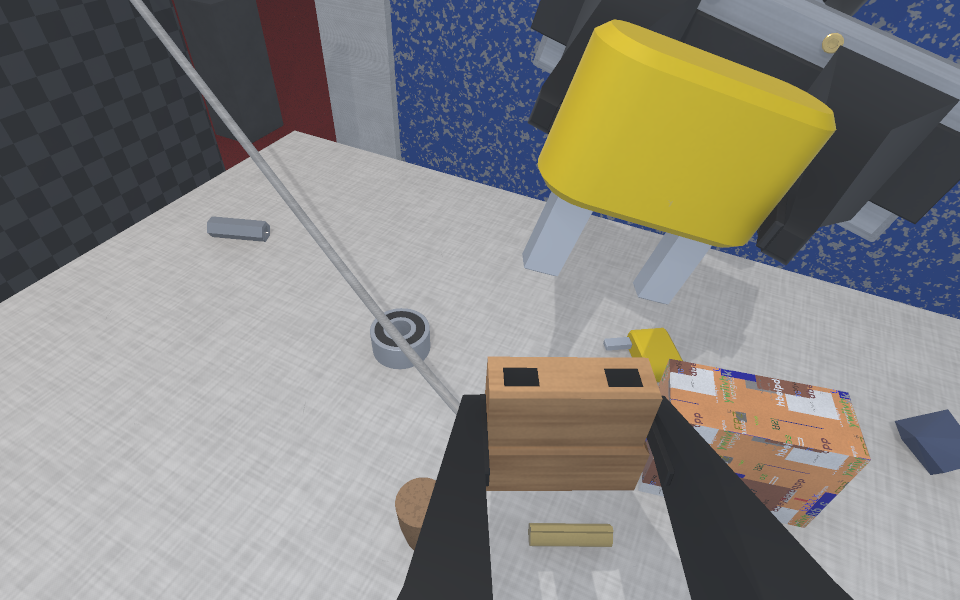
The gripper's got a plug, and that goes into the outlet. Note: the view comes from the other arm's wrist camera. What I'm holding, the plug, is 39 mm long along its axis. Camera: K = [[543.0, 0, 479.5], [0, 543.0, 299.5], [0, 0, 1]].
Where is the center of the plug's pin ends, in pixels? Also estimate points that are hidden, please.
(595, 281)
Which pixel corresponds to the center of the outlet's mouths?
(572, 377)
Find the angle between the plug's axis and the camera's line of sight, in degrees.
59
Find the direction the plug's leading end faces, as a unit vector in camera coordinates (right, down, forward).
[-0.31, 0.72, 0.62]
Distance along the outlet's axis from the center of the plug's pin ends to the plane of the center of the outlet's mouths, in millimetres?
27 mm
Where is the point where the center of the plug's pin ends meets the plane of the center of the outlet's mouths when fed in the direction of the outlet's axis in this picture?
(572, 378)
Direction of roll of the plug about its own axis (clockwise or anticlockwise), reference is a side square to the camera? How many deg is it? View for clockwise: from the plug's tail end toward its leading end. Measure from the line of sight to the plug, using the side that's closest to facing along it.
28° anticlockwise
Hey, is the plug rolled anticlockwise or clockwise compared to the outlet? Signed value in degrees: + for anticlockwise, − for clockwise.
0
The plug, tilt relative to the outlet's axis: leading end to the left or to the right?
left
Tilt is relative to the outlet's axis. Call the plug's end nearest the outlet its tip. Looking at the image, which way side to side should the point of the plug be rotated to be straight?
Right
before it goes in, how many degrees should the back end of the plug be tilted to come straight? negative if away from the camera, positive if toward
+6°
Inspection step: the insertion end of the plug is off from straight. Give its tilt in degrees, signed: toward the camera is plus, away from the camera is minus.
6°
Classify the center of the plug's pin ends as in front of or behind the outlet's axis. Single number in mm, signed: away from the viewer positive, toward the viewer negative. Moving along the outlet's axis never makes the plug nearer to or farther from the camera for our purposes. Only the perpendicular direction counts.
0
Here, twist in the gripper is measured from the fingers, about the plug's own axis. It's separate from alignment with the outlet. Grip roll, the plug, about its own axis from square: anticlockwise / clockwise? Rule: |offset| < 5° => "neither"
anticlockwise
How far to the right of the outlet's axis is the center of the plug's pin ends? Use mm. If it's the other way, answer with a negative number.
0
